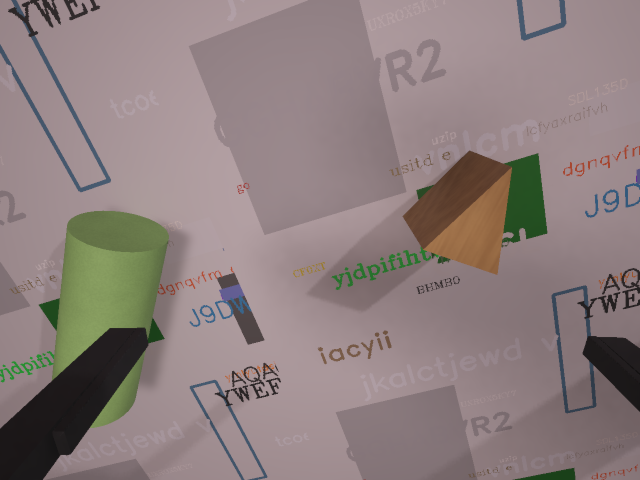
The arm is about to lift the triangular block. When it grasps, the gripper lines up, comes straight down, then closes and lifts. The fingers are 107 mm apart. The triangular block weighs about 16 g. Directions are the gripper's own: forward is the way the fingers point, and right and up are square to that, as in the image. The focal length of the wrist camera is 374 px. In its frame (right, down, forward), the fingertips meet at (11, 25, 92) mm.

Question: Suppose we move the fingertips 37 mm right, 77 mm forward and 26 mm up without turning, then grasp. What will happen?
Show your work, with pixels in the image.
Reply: Open fingertips: (309, 171) and (571, 175)
Their height above the table: 20 mm
Way in: clear.
The fingers overlap it by 22 mm from their tips.
Width at the pads: 7 mm
Once gripped, the pads press on it about 20° from head-on.
Weight: about 16 g
Center of mass: (458, 215), 18 mm horizontally from the middle of where it's gripped
The pads can hold that.
Answer: It's held firmly, and lifts cleanly.

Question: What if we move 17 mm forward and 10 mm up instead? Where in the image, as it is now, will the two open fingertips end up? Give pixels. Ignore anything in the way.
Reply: (170, 267) and (553, 274)

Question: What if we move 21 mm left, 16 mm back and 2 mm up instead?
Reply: (8, 371) and (530, 382)

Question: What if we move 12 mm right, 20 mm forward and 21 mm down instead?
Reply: (223, 352) and (562, 358)
